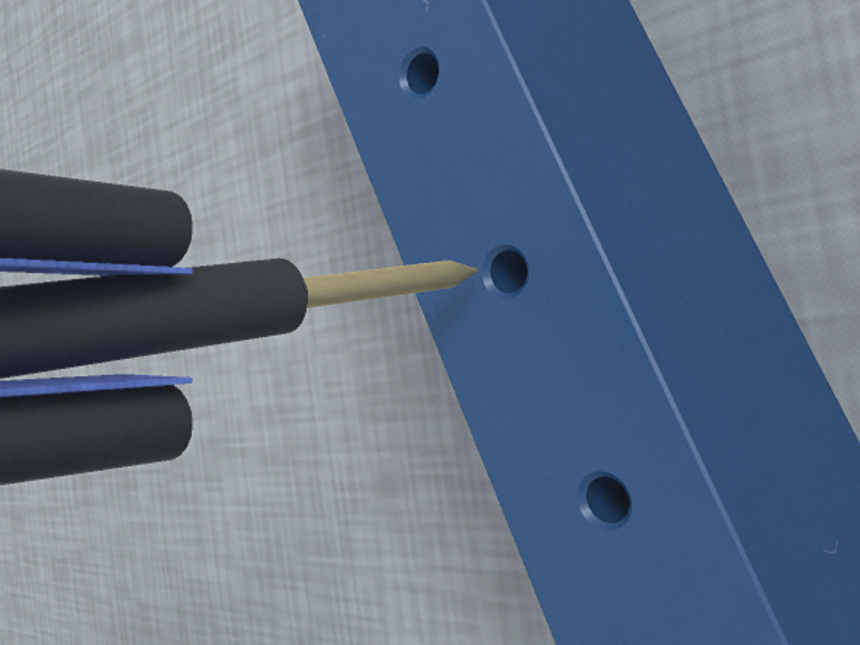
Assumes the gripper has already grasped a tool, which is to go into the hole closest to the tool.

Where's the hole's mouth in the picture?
(504, 271)
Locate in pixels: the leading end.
(476, 270)
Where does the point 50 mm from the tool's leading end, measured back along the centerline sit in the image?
(191, 307)
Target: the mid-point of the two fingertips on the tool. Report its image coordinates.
(157, 325)
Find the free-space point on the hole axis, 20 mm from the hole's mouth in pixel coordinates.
(408, 276)
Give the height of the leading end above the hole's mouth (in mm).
2 mm
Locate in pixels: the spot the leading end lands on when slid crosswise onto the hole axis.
(494, 272)
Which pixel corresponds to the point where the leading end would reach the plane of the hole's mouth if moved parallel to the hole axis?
(486, 270)
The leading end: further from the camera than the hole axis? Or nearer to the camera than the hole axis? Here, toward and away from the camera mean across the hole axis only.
further
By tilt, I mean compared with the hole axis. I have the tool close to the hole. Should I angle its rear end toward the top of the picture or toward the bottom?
Top
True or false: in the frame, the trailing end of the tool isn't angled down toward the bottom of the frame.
False
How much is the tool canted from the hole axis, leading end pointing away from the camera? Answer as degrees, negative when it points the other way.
-1
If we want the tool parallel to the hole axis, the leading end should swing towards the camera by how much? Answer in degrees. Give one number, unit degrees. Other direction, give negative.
-1
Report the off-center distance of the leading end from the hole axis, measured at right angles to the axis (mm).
3 mm
